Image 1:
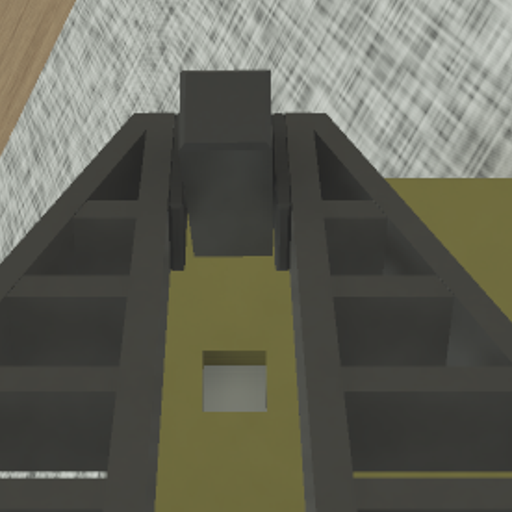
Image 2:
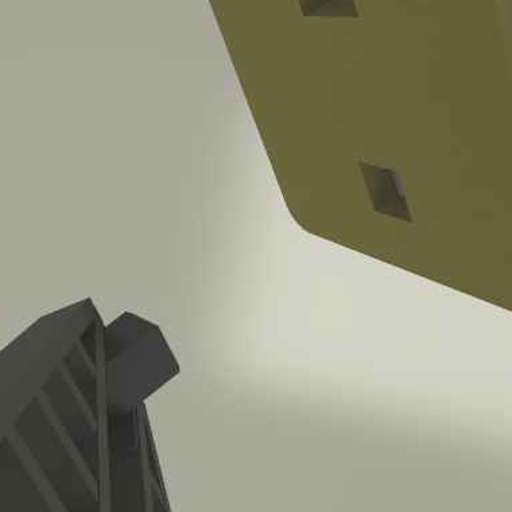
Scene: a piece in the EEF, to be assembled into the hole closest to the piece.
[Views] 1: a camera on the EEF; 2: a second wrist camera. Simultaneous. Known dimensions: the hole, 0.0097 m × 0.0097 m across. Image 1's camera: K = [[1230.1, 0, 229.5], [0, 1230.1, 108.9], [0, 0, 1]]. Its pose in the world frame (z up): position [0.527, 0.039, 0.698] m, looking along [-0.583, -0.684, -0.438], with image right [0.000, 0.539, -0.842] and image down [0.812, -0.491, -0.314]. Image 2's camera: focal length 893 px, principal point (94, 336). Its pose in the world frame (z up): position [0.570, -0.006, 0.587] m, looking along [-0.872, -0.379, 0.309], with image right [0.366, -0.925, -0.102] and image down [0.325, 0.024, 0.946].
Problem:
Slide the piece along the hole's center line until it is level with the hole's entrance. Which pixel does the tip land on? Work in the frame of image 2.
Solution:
(382, 190)
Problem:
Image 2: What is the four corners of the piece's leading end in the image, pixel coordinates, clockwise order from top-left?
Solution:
(131, 312), (158, 325), (179, 365), (152, 351)
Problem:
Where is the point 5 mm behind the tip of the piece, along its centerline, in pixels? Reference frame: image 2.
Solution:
(130, 358)
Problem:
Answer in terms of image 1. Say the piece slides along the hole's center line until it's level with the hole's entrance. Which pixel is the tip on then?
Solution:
(235, 376)
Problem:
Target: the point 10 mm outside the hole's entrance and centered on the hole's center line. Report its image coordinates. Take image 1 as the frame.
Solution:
(234, 352)
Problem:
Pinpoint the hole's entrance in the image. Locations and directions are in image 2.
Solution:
(385, 191)
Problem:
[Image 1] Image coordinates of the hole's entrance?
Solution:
(234, 380)
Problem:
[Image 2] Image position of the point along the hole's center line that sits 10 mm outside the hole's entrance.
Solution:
(336, 223)
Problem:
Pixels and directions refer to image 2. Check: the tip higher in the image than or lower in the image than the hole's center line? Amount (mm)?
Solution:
0 mm
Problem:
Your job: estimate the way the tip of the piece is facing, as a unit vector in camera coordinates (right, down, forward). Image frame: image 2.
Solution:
[0.77, -0.59, 0.24]
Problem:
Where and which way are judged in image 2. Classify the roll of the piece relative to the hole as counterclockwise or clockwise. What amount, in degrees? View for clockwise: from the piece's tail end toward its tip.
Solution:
0.0 deg
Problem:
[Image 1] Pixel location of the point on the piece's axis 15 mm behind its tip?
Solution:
(229, 166)
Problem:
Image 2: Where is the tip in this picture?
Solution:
(155, 339)
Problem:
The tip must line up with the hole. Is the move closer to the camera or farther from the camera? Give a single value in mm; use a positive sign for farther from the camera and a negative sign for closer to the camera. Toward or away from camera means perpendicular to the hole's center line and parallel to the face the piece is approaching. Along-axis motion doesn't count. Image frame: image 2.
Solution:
-1
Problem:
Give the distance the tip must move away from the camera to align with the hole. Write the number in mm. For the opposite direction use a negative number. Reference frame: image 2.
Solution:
-1
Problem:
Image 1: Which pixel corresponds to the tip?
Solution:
(233, 222)
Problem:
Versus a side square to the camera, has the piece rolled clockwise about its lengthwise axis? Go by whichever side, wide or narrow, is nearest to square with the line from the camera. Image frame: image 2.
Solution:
yes
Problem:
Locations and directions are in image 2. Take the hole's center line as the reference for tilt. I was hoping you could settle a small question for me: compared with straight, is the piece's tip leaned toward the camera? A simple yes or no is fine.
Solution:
No
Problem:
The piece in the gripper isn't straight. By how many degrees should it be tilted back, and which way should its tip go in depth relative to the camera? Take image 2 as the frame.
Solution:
5.1°, tip toward the camera
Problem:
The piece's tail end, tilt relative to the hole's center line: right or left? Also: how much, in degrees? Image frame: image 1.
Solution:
1.2 deg left
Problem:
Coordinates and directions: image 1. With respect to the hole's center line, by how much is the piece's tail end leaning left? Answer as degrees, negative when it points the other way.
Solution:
+1.2
